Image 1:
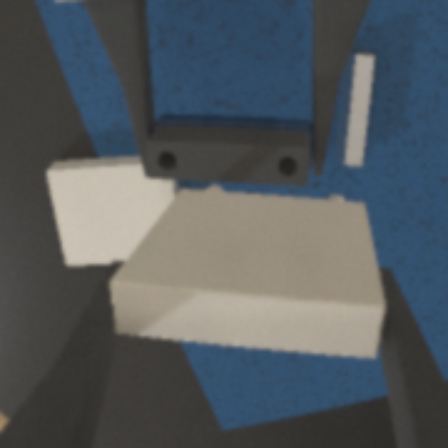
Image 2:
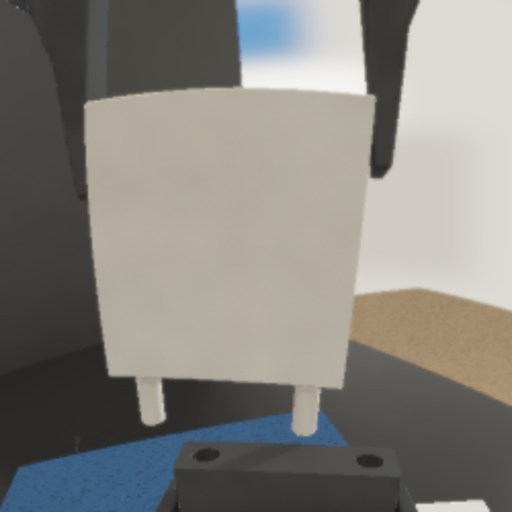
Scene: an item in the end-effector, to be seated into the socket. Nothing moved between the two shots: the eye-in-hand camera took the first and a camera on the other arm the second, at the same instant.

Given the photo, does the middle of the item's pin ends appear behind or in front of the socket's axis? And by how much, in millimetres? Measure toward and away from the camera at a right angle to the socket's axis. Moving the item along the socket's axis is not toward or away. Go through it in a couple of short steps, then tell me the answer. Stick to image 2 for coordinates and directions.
Image 2: tip at (226, 425), socket at (287, 457)
Image 1: tip at (275, 198), socket at (227, 163)
Let g be the gap along the axis, d the offset away from image 2's camera, and s the offset to the right in image 2
s ≈ -13.2 mm
In image 2 it looks 7.4 mm out along the axis: 0.86 g + 0.5 d + 0.04 s = 7.4
In image 1 it looks 6.0 mm out along the axis: 0.38 g + 0.86 d + 0.35 s = 6.0
Solving: g = 2.7 mm, d = 11.1 mm
Answer: Behind, 11.1 mm

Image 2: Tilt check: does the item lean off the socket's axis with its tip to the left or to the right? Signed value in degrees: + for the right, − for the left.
-2

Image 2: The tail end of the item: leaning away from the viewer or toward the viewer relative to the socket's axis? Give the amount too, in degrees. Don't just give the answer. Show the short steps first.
If it were straight, the item would be seen about 64° from end-on
It's seen about 57° from end-on
Its tail end leans 64 - 57 = 7° toward the viewer, so its tip points away from the viewer
Answer: Toward, 7°

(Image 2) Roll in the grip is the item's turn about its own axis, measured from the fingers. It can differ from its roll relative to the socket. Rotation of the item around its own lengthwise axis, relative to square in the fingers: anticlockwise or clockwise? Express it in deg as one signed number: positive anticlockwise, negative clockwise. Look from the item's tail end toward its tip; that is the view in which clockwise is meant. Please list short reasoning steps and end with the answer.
Across its tip, its midline runs from (143, 420) to (315, 432)
Square in the fingers, that would run from (143, 420) to (315, 431)
So it's rolled about 1° clockwise
Answer: -1

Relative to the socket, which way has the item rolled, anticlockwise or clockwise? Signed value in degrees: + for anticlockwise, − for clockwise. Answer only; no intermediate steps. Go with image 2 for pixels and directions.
0
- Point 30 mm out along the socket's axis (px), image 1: (214, 207)
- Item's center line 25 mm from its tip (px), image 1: (267, 228)
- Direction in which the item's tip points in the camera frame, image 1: [0.12, -0.43, 0.89]
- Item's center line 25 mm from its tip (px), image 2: (225, 324)
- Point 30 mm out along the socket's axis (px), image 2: (288, 319)
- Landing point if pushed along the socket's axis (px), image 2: (227, 435)
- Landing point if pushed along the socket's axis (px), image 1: (275, 194)
